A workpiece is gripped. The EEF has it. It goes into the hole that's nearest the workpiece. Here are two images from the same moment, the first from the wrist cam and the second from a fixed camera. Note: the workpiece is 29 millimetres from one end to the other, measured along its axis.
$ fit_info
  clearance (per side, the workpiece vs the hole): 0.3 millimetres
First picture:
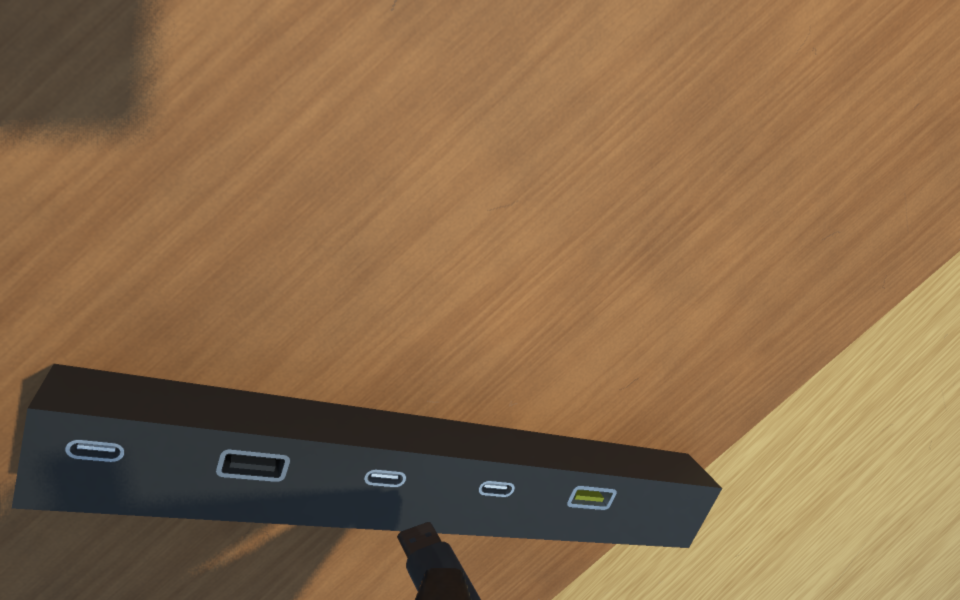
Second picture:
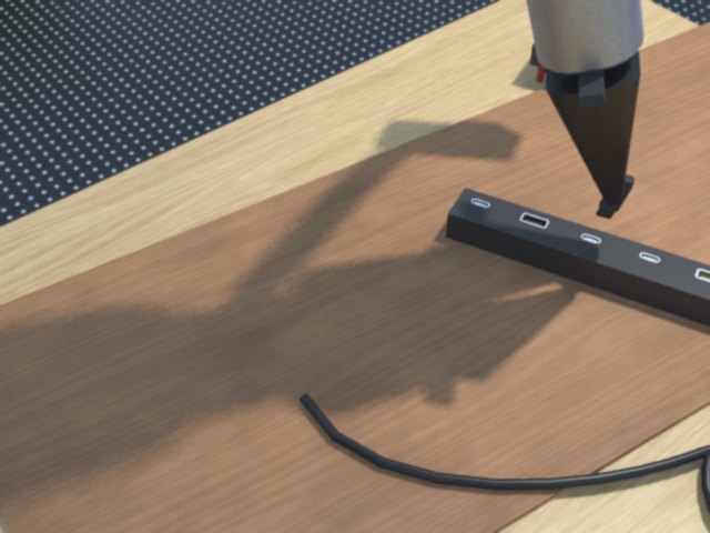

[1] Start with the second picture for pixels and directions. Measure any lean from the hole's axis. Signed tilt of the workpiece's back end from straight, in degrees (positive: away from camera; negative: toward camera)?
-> -5°

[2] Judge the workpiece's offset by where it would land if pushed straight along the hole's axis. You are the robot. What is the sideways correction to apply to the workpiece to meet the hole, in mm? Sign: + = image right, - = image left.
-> -3.4 mm

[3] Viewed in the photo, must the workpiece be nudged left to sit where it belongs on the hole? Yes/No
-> Yes

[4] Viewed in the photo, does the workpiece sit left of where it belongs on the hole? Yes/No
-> No

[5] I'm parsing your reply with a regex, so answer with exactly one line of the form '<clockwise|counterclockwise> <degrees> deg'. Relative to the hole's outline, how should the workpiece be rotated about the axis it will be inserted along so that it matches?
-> clockwise 18 deg

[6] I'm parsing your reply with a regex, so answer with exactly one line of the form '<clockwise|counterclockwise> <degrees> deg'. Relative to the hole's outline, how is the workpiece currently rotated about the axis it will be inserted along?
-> counterclockwise 18 deg

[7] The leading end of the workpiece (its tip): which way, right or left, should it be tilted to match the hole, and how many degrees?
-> Right, 12°

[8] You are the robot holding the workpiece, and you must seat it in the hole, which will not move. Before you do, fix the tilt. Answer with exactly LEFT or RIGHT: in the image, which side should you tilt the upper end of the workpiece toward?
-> LEFT

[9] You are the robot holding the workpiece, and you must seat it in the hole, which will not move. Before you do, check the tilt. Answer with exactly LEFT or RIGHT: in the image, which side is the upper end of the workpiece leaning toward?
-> RIGHT
